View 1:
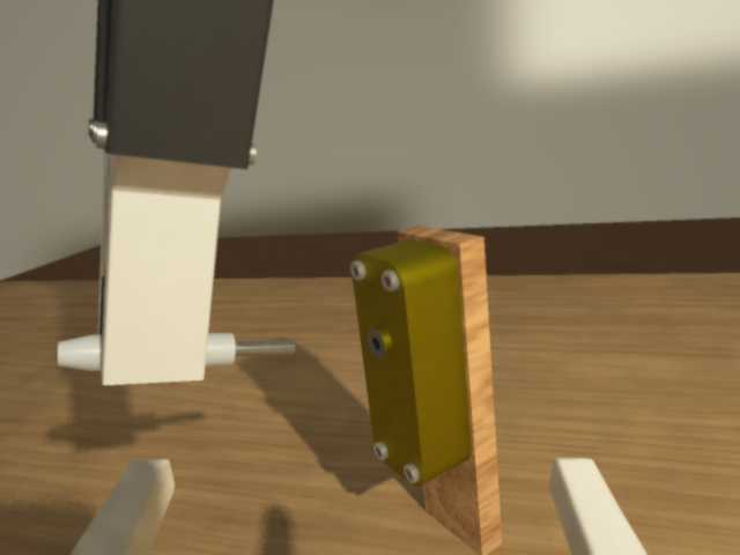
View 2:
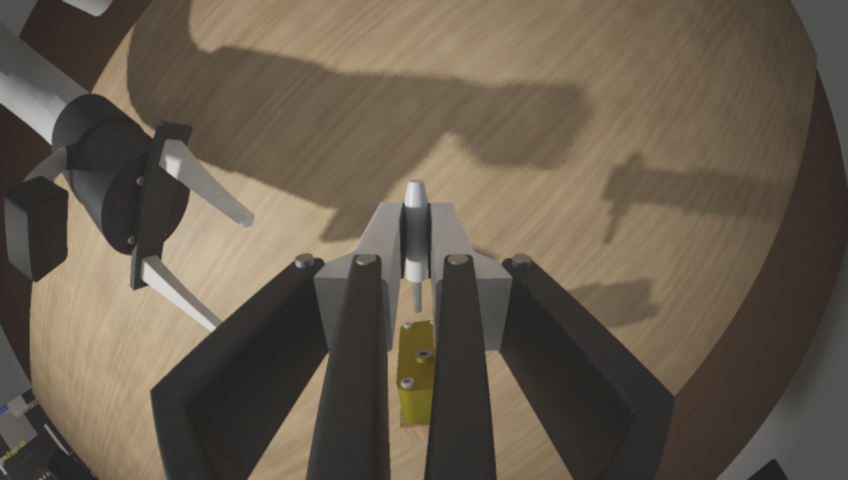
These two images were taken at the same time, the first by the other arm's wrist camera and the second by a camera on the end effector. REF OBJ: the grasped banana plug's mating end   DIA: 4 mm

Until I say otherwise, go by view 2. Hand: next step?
Swing the grasped banana plug's tail end 6.4° left and 15.4° away from the camera, pivoting on its tip. Shift the grasped banana plug 7.8 mm away from the camera. Then slide it straight in.
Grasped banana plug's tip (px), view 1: (295, 347)
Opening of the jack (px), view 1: (375, 343)
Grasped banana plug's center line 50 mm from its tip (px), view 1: (99, 352)
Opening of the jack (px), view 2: (424, 353)
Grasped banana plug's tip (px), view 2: (417, 311)
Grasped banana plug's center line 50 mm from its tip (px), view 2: (416, 203)
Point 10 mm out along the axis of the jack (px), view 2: (421, 336)
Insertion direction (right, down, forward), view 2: [0.13, 0.98, 0.13]
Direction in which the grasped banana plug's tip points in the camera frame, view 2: [0.00, 0.92, 0.38]
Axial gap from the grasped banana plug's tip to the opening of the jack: 26.5 mm
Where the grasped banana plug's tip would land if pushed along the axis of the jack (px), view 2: (425, 361)
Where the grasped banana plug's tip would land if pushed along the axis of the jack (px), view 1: (372, 319)
